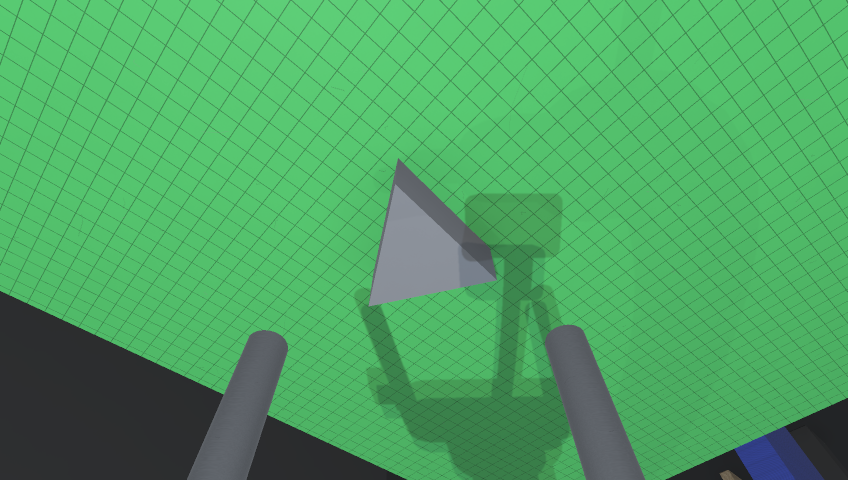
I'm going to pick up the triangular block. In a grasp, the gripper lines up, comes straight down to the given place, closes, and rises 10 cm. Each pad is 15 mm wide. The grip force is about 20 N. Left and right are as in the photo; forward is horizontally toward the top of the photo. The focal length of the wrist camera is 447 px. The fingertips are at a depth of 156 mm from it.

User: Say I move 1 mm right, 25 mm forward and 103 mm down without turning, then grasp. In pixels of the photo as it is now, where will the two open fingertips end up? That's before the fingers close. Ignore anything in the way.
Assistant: [330, 158] and [506, 154]

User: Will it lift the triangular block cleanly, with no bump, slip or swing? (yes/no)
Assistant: no
